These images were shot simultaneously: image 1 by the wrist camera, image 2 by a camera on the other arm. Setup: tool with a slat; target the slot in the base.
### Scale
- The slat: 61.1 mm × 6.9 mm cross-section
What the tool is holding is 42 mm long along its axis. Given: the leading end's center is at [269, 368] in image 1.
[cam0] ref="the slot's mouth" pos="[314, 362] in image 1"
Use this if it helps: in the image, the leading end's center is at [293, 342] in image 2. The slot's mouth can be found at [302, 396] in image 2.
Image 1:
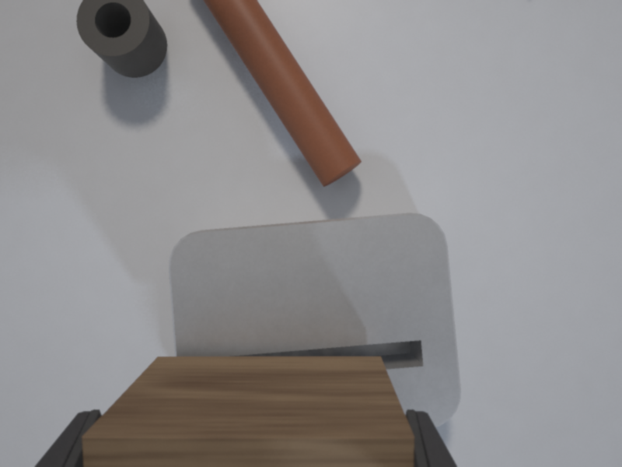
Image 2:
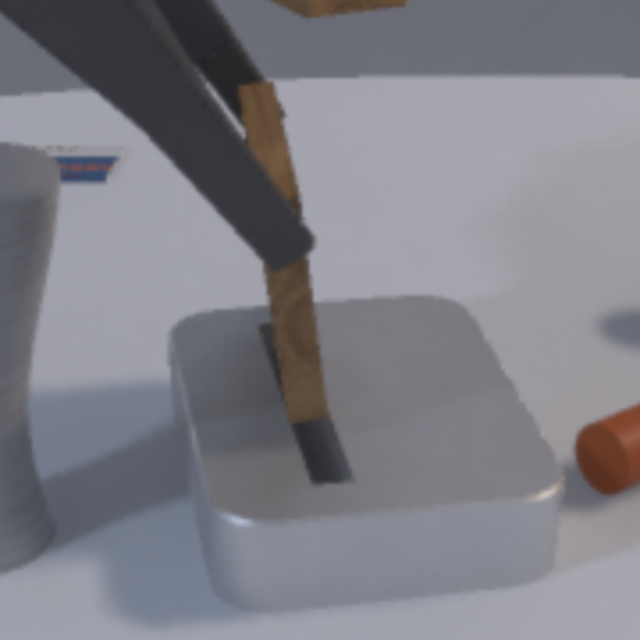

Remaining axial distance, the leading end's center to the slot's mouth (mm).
4.9 mm

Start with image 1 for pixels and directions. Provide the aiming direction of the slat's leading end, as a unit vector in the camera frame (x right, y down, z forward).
[0.00, -0.09, 1.00]

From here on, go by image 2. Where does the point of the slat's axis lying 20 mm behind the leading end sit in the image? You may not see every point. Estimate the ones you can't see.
[281, 247]

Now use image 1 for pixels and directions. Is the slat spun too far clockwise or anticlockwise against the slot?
clockwise

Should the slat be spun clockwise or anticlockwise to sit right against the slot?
anticlockwise

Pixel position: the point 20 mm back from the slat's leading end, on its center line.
[261, 401]

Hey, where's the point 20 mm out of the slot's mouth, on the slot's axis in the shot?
[315, 382]

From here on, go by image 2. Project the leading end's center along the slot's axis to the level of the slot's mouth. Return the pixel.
[293, 364]

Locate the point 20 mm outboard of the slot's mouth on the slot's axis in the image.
[302, 298]

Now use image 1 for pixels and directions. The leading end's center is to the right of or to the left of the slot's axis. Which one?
Left

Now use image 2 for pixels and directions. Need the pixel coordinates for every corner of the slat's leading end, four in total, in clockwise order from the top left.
[264, 278], [298, 273], [328, 418], [289, 424]

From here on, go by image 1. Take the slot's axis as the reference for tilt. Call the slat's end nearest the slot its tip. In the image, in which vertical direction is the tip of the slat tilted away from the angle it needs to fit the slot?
Up

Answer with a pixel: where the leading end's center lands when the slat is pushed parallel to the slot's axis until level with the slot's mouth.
[270, 364]

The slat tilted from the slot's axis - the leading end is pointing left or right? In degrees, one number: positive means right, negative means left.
0.2

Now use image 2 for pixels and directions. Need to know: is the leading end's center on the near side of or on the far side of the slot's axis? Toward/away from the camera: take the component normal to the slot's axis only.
Far side

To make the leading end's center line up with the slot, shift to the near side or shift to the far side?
Near side
